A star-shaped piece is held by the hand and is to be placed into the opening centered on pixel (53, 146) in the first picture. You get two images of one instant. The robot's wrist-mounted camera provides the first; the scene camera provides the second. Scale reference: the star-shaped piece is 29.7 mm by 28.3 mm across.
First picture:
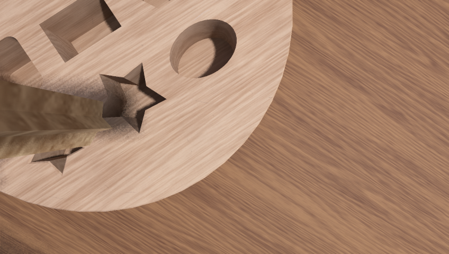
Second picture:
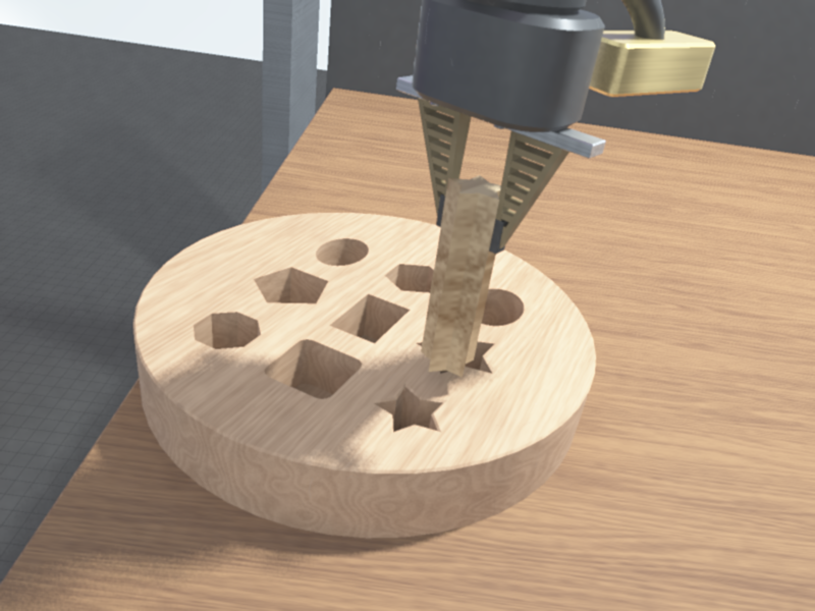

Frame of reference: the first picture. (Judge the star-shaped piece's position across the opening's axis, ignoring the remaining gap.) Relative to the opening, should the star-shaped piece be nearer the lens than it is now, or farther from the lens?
Farther
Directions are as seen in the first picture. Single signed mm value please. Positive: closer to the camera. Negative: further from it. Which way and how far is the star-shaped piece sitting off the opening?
31.9
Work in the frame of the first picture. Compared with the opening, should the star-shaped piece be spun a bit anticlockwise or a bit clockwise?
anticlockwise
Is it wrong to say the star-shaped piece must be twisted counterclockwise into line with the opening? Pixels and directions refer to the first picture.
No
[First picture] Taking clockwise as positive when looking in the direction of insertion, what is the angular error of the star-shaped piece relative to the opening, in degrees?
14.5°
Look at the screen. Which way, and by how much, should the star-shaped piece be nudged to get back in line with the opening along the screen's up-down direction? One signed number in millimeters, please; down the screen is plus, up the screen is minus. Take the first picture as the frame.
+15.5 mm
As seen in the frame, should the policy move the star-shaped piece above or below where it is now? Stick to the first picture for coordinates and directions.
Below
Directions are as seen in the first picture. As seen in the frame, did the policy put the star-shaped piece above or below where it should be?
Above
